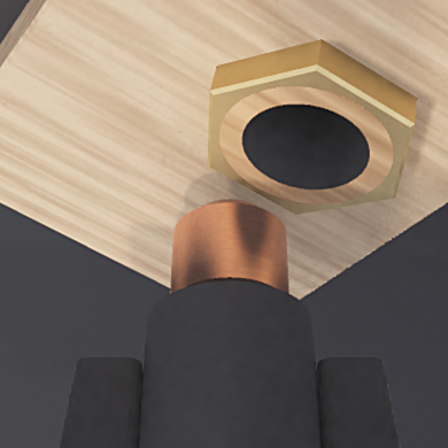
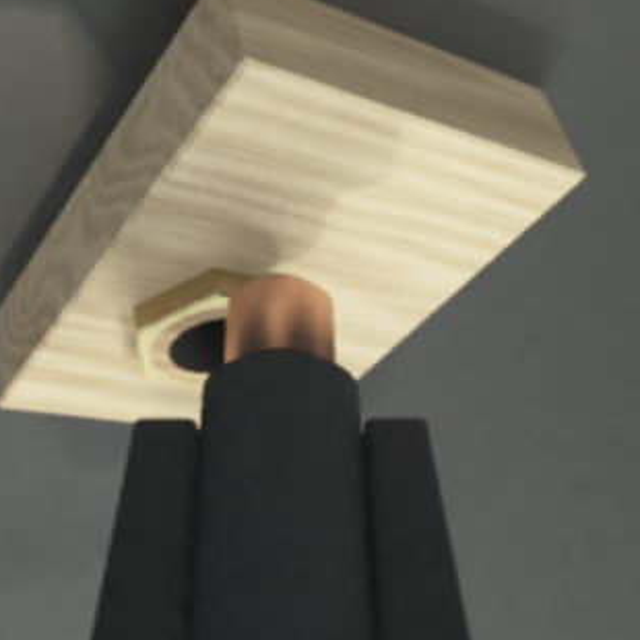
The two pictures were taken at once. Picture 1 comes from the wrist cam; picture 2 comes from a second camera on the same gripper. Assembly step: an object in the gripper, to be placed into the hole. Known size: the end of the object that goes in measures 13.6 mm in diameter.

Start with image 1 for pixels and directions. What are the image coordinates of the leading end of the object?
(229, 222)

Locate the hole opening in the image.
(305, 148)

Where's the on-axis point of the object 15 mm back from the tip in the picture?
(229, 333)

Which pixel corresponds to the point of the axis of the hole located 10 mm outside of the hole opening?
(292, 219)

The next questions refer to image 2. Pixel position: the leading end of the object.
(280, 295)

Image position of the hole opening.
(219, 346)

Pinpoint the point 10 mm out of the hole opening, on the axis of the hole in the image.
(230, 411)

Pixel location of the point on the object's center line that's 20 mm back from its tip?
(280, 440)

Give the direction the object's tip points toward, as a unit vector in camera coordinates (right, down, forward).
[0.00, -0.74, 0.67]

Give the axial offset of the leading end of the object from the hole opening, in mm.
2.0

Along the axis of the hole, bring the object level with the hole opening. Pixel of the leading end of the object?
(277, 283)

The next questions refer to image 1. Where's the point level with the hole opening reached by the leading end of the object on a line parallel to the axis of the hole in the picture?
(232, 209)

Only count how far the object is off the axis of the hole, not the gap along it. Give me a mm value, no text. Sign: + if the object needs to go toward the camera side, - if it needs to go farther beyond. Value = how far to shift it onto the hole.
14.0

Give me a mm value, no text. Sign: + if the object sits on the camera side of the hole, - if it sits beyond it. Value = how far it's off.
-14.0

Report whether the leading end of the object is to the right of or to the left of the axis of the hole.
Left

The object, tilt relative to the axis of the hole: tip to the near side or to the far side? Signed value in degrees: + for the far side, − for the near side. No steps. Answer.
0

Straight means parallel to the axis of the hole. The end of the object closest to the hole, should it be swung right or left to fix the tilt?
It should be swung right.

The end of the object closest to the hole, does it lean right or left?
It leans left.

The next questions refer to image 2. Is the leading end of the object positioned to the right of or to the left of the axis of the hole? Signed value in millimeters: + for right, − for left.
9.2

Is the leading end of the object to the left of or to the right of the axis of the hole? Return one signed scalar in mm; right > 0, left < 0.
9.2
